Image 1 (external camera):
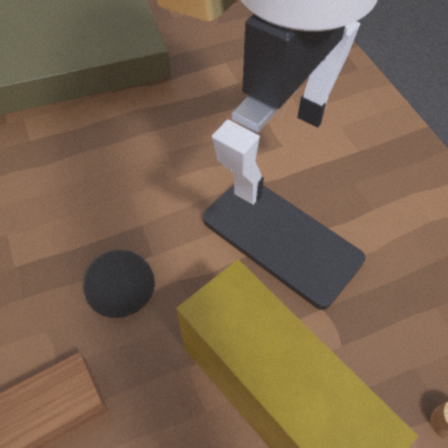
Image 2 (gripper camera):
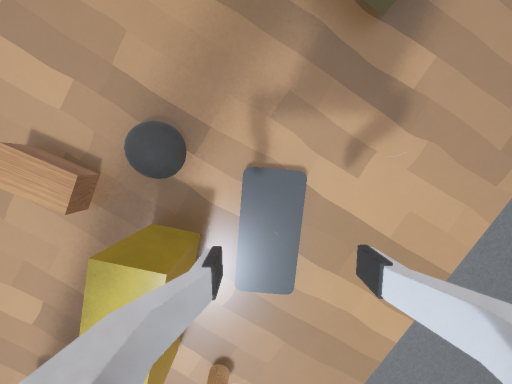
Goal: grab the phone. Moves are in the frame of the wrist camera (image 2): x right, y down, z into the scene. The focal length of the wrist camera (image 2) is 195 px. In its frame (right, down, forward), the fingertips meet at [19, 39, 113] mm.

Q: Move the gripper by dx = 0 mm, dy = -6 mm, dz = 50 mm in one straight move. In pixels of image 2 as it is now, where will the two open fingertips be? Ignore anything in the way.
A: [233, 232] and [325, 231]

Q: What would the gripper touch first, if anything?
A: Nothing

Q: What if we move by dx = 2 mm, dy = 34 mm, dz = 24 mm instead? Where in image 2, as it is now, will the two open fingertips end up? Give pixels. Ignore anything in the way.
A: [230, 297] and [341, 296]

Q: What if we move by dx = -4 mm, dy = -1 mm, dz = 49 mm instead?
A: [228, 239] and [321, 238]
